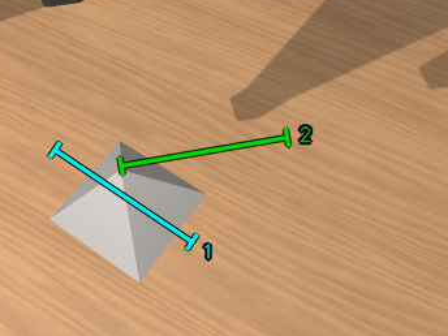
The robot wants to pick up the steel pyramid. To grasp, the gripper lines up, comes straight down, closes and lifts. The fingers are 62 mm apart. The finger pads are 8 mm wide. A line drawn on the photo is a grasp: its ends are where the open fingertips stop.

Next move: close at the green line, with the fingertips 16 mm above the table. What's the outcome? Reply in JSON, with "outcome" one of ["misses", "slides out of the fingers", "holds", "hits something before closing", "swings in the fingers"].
{"outcome": "hits something before closing"}
